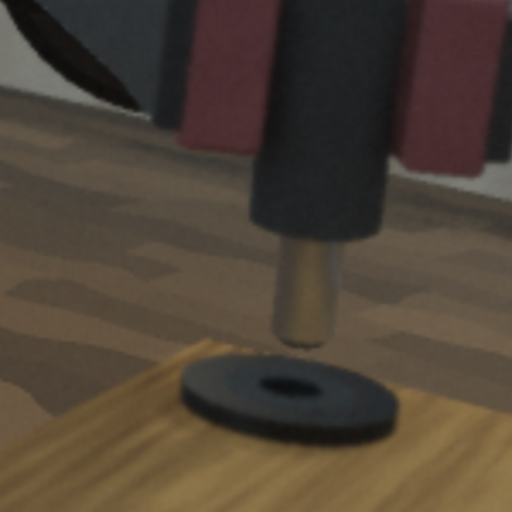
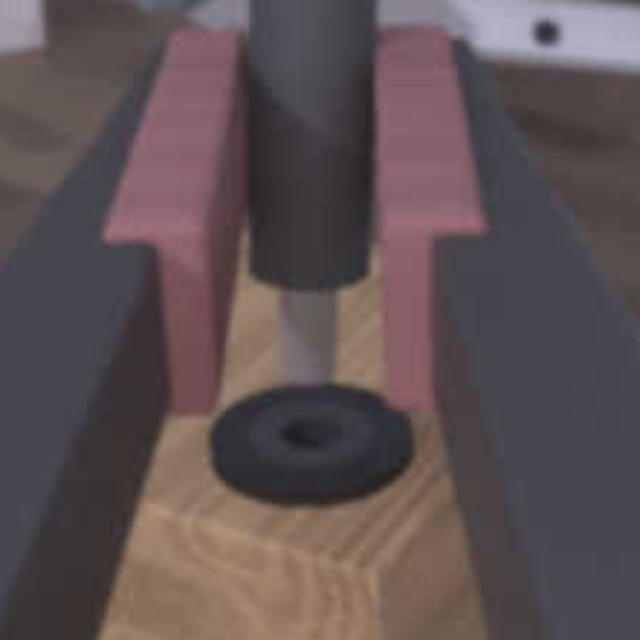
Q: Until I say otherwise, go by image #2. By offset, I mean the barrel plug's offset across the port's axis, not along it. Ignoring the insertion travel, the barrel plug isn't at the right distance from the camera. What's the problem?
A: It's too far from the camera.

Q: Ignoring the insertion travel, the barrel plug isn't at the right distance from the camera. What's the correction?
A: Bring it closer to the camera.

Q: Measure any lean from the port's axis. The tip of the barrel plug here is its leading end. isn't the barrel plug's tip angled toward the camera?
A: yes

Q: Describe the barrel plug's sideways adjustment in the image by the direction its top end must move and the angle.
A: Left, 3°

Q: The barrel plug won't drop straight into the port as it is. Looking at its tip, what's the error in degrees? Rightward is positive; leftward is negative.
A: -3°

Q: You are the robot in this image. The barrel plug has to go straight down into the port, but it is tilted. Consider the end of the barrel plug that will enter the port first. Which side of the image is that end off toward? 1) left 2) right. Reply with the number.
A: 1
